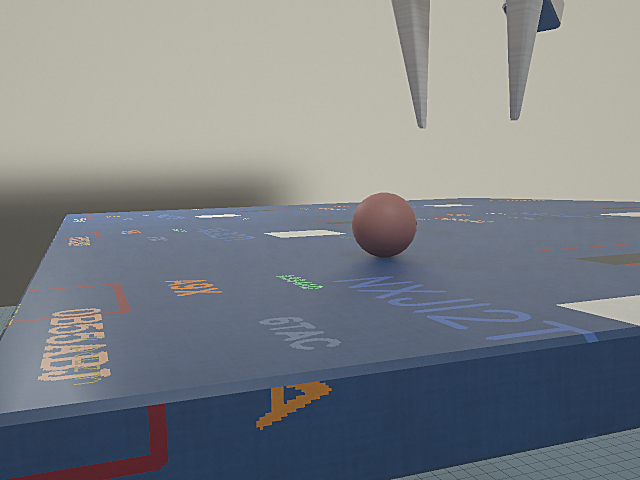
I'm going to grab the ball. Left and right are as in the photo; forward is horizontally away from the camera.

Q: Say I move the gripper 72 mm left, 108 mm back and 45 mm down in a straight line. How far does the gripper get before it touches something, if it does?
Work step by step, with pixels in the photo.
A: Path of the gripper's tip: [466, 124] to [373, 200]
Height above the table: 79 mm to 33 mm
Nothing is in the way.
Answer: All the way
